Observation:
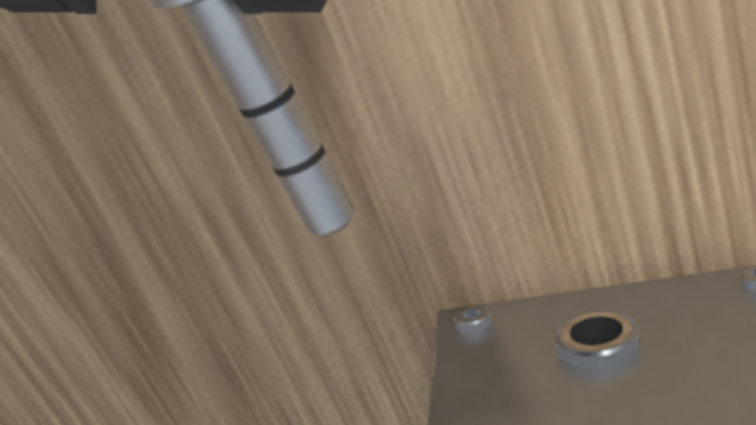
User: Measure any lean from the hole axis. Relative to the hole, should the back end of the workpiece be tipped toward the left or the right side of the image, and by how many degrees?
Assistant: Toward the right side, 11 degrees
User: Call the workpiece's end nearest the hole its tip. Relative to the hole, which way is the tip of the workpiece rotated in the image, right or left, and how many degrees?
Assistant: Right, 11 degrees
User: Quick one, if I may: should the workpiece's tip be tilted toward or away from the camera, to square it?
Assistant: Toward
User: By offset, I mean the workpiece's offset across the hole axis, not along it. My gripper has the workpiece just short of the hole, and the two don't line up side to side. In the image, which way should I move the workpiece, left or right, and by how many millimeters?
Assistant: Right, 30 mm
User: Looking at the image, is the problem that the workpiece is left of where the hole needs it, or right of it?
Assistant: It's left of it.
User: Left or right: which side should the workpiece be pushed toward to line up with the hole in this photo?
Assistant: right
